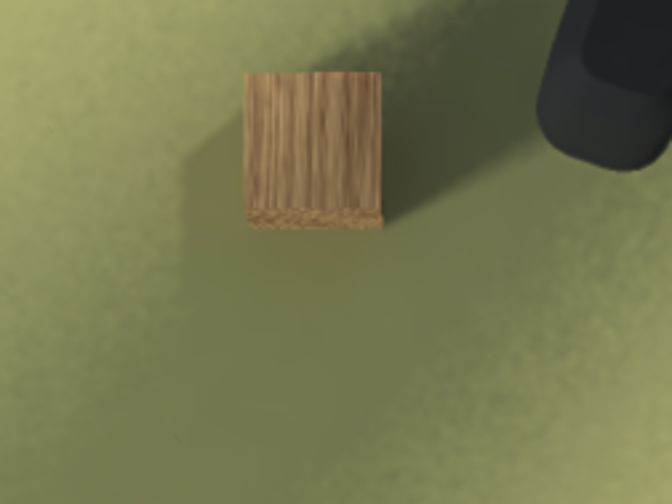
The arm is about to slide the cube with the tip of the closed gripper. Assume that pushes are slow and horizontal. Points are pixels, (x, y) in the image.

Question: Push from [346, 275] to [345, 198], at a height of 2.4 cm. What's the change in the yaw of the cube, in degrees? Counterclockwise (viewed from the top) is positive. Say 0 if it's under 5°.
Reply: 16
